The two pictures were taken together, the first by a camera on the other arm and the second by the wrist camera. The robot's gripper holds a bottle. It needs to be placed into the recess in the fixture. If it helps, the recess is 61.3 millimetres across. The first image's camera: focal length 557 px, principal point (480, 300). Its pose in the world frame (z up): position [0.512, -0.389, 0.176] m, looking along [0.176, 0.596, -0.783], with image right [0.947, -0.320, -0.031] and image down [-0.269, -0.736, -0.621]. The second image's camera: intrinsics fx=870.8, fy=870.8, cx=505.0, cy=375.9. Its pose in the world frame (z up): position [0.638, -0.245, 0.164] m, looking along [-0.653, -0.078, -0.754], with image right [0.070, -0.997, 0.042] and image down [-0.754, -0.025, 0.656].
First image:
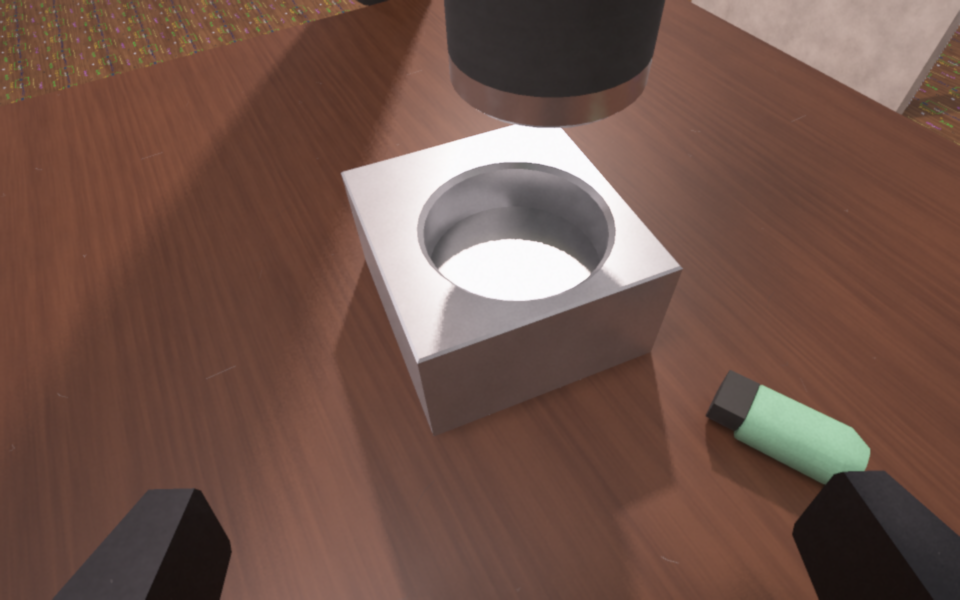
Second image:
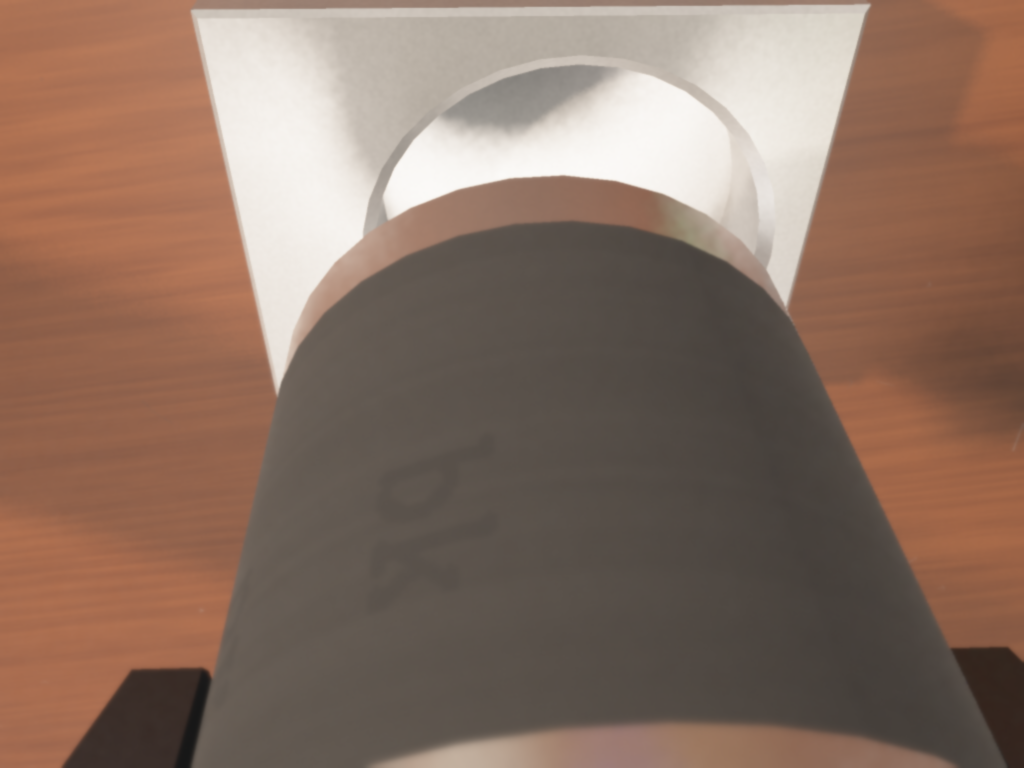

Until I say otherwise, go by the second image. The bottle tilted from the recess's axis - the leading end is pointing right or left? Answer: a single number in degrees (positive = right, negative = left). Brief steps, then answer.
Leading end at (538, 388)
30 mm back along its center line: (564, 624)
If it were straight, that would be at (564, 624)
The difference has a component of 0.0 px left
At about 11.77 px/mm, that's 0.0 / 11.77 = 0.0 mm
Its back end leans asin(0.0 / 30) = 0° that way
Answer: 0
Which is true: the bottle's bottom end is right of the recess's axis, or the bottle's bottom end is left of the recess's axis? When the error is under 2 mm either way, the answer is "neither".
left
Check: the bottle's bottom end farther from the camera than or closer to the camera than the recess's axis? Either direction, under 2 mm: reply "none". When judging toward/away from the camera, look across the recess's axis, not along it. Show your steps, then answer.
The second image: leading end at (538, 388), recess at (568, 259)
The first image: leading end at (547, 75), recess at (515, 223)
Let g be the gap along the axis, d the offset away from the second image's camera, and s the offset to the right in the second image
s ≈ -6.3 mm
In the second image it looks 13.4 mm out along the axis: 0.56 g + 0.83 d + 0.03 s = 13.4
In the first image it looks 41.2 mm out along the axis: 0.72 g - 0.39 d - 0.57 s = 41.2
Solving: g = 44.7 mm, d = -13.8 mm
Answer: closer
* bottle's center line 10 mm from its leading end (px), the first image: (549, 40)
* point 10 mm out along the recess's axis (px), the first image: (516, 200)
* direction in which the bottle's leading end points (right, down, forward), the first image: [0.03, 0.62, 0.78]
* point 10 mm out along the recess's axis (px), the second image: (575, 296)
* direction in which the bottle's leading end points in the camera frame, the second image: [-0.04, -0.66, 0.75]
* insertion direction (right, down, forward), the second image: [-0.04, -0.66, 0.75]
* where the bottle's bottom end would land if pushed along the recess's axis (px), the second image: (517, 189)
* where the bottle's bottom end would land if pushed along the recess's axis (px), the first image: (538, 197)
